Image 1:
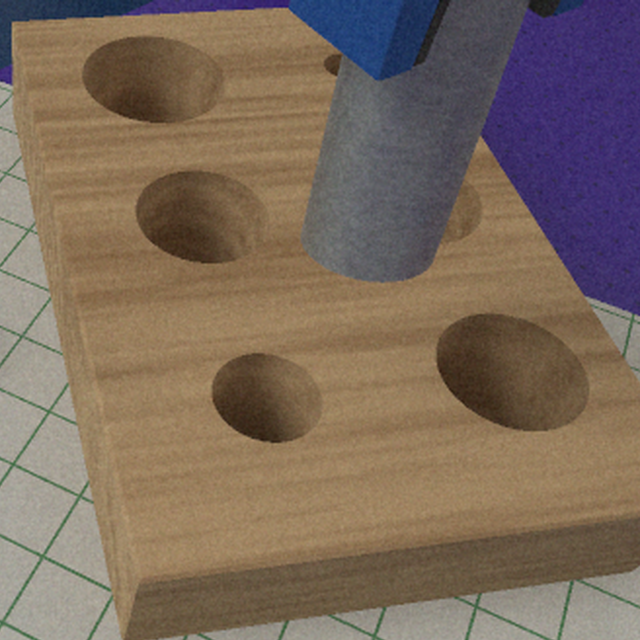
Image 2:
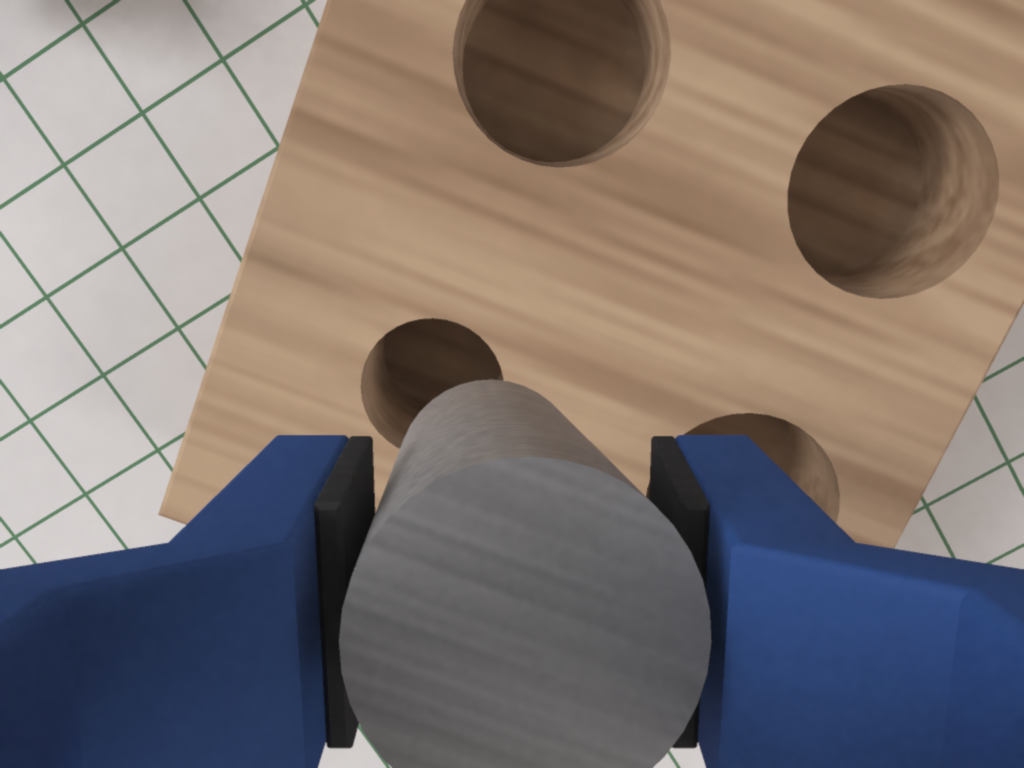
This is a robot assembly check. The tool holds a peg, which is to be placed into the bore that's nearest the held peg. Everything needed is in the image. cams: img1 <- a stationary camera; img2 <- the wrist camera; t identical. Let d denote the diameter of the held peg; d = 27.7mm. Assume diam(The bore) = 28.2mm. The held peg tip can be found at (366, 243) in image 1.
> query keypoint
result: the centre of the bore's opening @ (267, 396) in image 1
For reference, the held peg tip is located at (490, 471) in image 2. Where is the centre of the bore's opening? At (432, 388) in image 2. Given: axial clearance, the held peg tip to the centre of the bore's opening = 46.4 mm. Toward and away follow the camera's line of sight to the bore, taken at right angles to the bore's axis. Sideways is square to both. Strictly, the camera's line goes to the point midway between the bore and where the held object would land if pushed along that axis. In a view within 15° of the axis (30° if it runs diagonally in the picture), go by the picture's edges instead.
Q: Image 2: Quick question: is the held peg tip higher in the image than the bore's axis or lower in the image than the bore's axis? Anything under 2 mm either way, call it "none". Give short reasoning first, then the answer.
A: Tip at (490, 471), bore at (432, 388)
Gap along the axis ≈ 46.4 mm
Pushed straight in, it lands at (495, 392)
Its miss has a component of 4.0 px down in the image
Scale that way ≈ 4.94 px/mm
Offset = 4.0 / 4.94 = 0.8 mm
Answer: none
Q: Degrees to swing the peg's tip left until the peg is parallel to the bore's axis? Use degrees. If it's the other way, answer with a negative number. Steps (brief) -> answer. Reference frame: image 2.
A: Tip at (490, 471)
50 mm back along its center line: (508, 554)
If it were straight, that would be at (479, 634)
The difference has a component of 29.1 px right
At about 9.94 px/mm, that's 29.1 / 9.94 = 2.9 mm
Its back end leans asin(2.9 / 50) = 3° that way, so its tip points left
Answer: -3
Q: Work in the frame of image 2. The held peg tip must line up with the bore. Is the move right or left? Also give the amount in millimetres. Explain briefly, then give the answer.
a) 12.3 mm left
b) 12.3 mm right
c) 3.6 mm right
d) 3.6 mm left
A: Tip at (490, 471), bore at (432, 388)
Gap along the axis ≈ 46.4 mm
Pushed straight in, it lands at (495, 392)
Its miss has a component of 62.7 px right
Scale that way ≈ 5.1 px/mm
Offset = 62.7 / 5.1 = 12.3 mm
Answer: a
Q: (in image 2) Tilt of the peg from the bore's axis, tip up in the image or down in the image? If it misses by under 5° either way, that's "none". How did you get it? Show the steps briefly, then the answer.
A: Tip at (490, 471)
50 mm back along its center line: (508, 554)
If it were straight, that would be at (479, 634)
The difference has a component of 76.3 px up in the image
At about 9.12 px/mm, that's 76.3 / 9.12 = 8.4 mm
Its back end leans asin(8.4 / 50) = 10° that way, so its tip points down in the image
Answer: Down
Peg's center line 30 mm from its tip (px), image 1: (408, 103)
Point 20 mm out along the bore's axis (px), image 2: (423, 417)
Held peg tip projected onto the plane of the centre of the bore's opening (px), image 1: (306, 380)
